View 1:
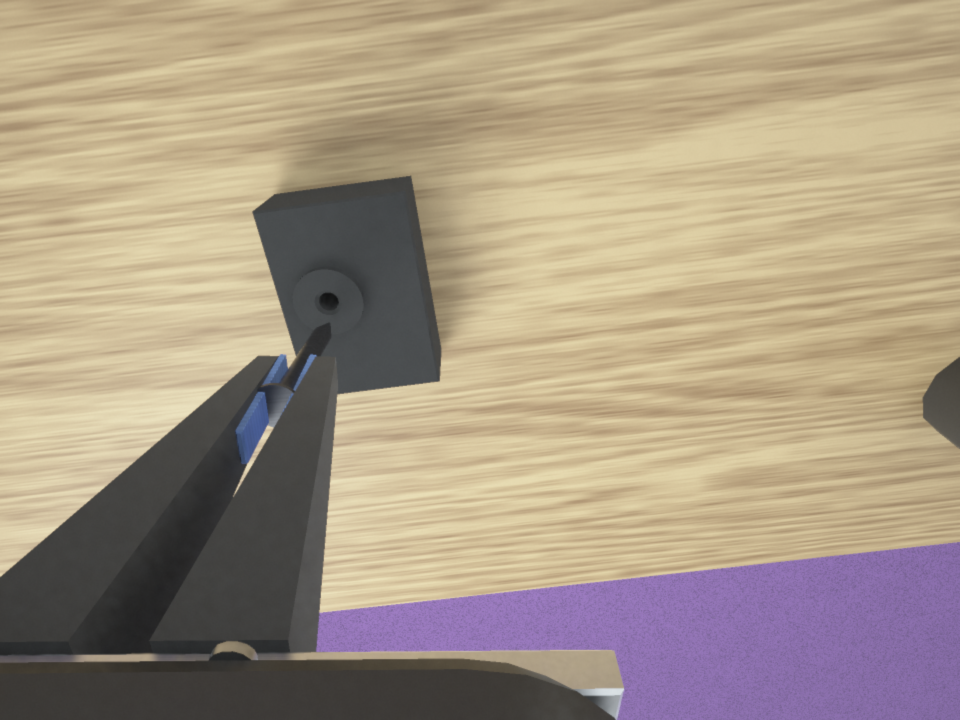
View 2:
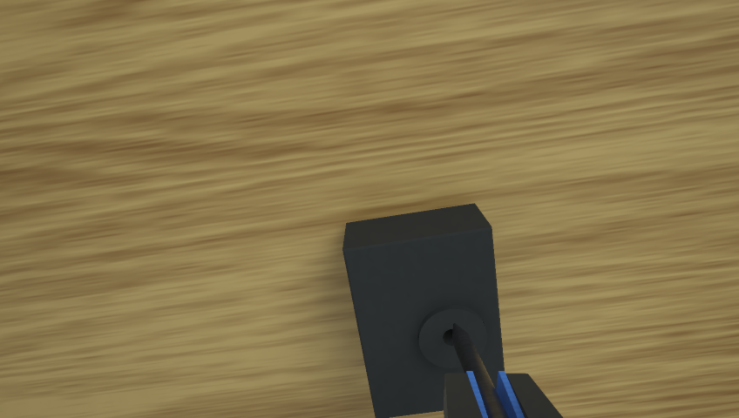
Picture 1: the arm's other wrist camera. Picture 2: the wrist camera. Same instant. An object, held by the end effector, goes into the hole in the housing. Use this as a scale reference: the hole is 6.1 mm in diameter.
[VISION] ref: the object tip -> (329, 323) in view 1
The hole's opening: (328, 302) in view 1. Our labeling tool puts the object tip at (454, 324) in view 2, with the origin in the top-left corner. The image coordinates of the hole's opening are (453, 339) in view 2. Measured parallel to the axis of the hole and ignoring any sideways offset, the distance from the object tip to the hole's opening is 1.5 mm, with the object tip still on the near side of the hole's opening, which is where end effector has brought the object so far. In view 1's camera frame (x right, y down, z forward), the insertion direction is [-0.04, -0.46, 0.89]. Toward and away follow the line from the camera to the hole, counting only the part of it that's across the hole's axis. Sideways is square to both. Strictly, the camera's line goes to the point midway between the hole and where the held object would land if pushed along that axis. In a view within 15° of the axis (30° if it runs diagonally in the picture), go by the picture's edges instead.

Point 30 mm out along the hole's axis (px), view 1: (306, 345)
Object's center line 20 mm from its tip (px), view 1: (310, 352)
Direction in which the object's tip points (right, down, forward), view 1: [0.03, -0.46, 0.89]
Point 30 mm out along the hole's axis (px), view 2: (473, 406)
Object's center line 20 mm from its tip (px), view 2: (472, 364)
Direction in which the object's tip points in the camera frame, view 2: [-0.06, -0.30, 0.95]
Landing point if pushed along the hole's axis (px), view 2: (453, 321)
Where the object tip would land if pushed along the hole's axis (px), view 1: (330, 321)
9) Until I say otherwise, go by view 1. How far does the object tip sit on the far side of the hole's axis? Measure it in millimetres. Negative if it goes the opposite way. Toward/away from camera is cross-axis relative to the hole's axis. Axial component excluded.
5.5
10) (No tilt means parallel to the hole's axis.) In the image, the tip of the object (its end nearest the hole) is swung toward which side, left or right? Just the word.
right
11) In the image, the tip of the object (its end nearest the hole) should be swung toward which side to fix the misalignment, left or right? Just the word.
left
